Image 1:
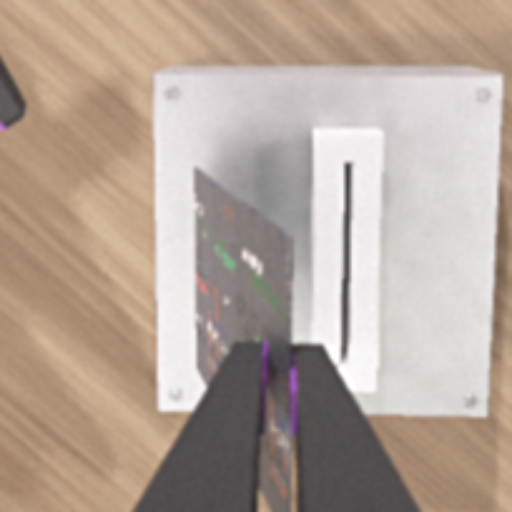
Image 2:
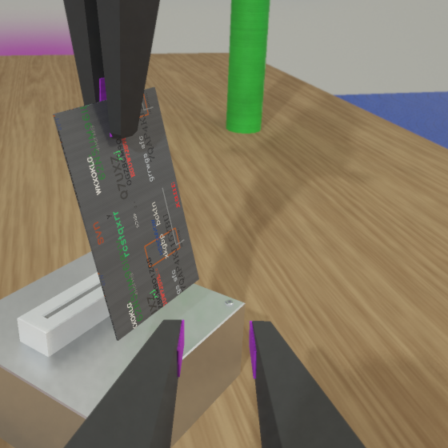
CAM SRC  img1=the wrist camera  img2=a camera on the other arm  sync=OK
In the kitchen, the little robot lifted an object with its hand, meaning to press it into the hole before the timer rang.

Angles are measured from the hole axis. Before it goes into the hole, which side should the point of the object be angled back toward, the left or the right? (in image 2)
It should be angled back toward the left.
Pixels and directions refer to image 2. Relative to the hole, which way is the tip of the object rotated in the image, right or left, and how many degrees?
Right, 12.3 degrees
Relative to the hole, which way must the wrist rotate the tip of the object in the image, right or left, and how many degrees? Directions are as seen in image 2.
Left, 12.3 degrees
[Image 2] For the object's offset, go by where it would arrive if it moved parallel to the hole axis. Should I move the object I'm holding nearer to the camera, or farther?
I should move it farther.
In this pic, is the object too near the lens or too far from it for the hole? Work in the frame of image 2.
Too near
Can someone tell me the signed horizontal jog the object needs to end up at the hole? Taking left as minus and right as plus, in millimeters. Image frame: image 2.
-29.2 mm
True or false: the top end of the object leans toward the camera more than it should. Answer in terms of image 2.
False
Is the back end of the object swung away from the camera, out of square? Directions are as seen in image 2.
Yes
